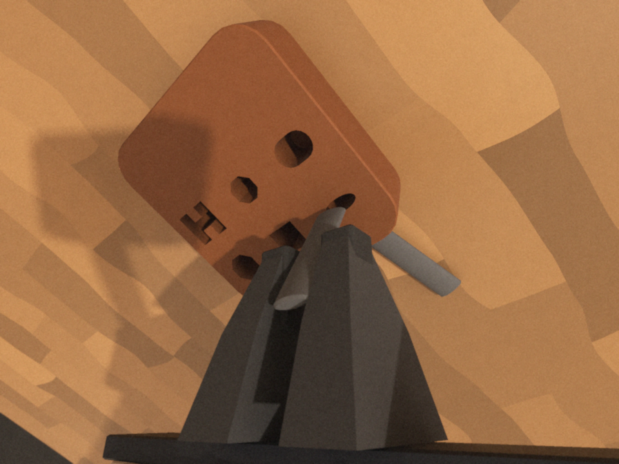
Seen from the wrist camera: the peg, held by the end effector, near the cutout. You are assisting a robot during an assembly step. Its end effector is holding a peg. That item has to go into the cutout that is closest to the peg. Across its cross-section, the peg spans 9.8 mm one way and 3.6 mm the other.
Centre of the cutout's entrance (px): x=340, y=204
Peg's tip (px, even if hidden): x=331, y=213
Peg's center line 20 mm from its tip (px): x=313, y=254
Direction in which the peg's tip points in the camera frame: [0.27, -0.54, 0.80]
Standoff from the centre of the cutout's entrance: 2.3 mm
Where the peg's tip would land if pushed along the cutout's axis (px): x=332, y=210

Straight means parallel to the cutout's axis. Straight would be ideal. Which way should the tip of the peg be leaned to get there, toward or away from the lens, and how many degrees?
Away from the lens, 3°

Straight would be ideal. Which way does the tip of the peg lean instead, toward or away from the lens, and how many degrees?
Toward the lens, 3°

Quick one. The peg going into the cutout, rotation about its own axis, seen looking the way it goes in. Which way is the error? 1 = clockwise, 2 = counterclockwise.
1

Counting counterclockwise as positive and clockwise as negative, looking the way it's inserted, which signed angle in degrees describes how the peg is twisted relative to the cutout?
-10°

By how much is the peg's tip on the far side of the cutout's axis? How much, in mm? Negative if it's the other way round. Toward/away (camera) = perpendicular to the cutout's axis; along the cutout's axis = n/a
2.5

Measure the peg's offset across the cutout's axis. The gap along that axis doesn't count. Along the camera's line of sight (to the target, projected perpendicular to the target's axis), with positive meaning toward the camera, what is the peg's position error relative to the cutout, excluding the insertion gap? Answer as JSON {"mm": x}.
{"mm": -2.5}

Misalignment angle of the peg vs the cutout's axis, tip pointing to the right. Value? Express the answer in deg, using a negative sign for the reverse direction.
1
